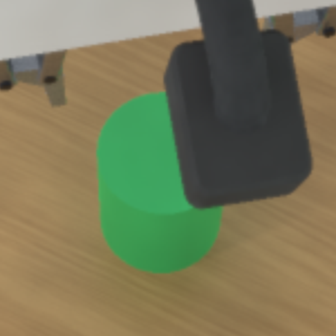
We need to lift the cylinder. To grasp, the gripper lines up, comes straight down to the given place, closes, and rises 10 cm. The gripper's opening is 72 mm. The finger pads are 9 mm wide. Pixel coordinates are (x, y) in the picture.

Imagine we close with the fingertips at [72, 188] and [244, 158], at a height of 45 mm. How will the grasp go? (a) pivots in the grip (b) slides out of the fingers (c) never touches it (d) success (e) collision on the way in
d
